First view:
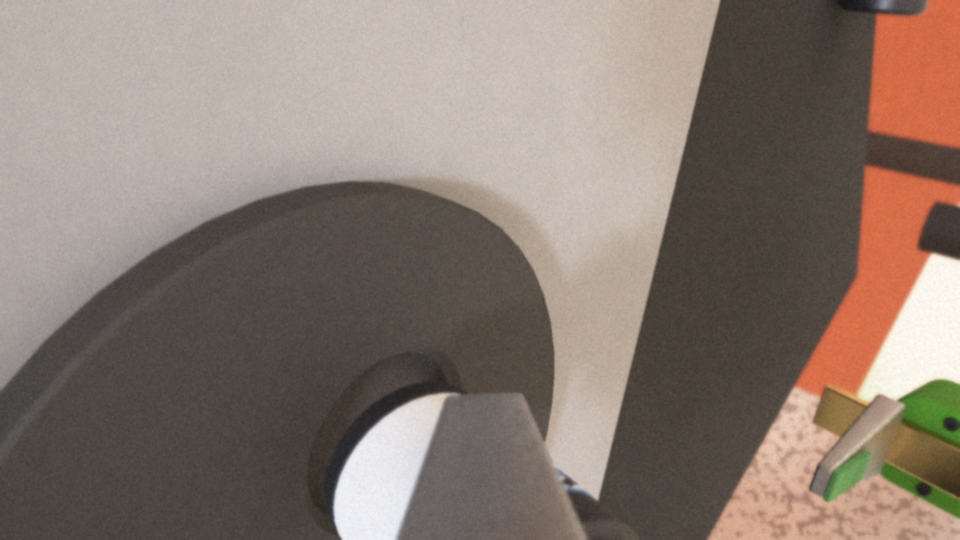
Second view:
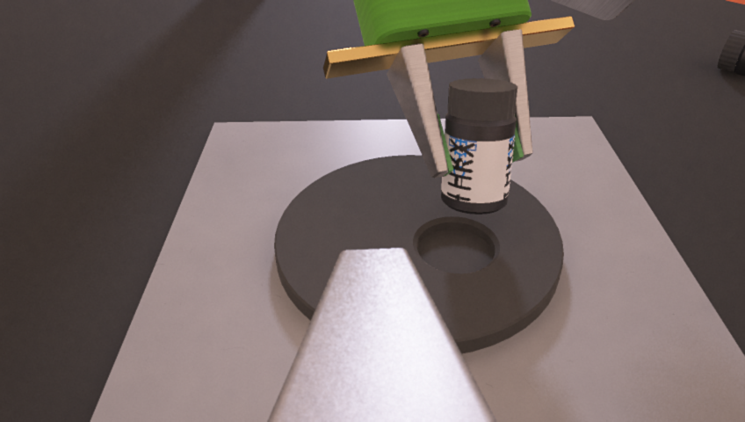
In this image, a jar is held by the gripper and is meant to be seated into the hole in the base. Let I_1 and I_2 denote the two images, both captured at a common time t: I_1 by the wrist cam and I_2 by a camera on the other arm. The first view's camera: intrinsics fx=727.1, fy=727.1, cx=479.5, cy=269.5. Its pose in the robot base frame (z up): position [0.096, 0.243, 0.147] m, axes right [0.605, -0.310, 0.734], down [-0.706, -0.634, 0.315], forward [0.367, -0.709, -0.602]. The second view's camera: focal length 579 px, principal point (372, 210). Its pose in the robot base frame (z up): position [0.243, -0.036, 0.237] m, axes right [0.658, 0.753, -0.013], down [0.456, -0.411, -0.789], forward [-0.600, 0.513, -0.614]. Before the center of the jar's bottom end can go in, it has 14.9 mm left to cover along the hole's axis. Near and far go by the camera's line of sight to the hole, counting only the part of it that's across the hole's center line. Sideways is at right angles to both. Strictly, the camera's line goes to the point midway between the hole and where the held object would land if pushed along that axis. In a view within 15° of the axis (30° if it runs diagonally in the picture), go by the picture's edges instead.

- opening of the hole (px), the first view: (390, 441)
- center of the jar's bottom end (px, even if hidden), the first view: (404, 458)
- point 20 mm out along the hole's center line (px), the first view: (464, 492)
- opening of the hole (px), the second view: (456, 243)
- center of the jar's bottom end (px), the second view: (473, 202)
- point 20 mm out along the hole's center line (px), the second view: (459, 209)
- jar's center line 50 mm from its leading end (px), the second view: (482, 96)
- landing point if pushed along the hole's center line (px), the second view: (470, 227)
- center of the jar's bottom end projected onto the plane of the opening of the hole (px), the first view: (349, 419)

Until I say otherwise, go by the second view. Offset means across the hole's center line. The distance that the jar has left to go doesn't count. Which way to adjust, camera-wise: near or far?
Near.

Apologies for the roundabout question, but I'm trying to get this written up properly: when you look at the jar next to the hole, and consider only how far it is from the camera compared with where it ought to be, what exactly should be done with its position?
Move it closer to the camera

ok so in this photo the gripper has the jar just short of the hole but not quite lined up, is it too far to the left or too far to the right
too far to the right

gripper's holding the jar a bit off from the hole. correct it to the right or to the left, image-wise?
to the left

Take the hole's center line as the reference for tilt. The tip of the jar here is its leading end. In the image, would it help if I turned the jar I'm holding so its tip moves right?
No

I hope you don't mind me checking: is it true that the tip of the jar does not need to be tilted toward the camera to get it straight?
Yes
